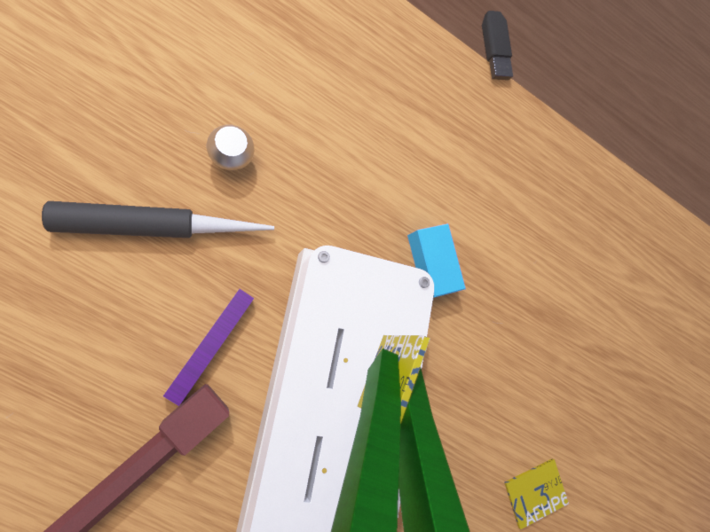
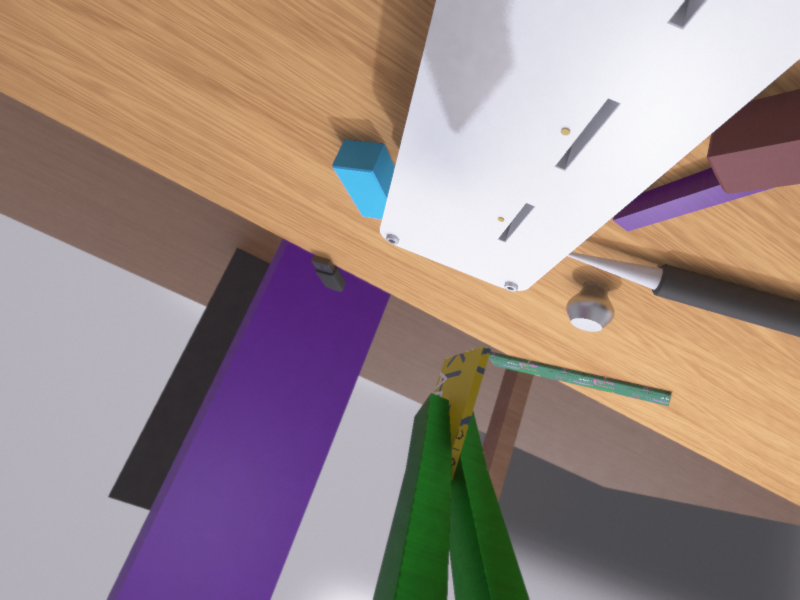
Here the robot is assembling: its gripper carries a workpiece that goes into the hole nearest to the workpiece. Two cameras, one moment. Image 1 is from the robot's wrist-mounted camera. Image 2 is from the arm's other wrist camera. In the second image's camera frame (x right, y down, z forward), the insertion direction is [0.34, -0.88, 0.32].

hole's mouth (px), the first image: [335, 358]
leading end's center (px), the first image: [373, 371]
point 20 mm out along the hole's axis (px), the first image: [349, 360]
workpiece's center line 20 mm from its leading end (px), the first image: [395, 376]
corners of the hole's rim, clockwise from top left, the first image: [338, 328], [344, 329], [332, 389], [326, 388]
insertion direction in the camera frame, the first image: [-0.29, 0.14, 0.95]
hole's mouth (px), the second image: [514, 224]
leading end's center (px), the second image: [466, 353]
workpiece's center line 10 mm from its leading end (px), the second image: [455, 389]
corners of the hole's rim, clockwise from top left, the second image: [526, 203], [534, 206], [505, 242], [497, 239]
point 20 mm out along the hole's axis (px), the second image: [495, 284]
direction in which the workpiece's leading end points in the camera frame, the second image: [0.33, -0.88, 0.33]
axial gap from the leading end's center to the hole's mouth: 42.5 mm
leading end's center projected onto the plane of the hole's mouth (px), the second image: [510, 218]
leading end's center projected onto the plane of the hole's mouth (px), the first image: [339, 363]
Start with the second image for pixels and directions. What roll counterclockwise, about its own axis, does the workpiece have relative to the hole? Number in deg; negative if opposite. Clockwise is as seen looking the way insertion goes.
-11
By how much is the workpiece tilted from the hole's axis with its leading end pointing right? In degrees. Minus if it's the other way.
-1
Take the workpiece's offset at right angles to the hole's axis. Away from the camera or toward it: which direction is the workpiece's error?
Toward the camera.
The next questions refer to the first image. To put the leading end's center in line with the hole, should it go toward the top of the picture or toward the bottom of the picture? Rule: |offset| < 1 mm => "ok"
up
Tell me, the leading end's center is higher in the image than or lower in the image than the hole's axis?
lower
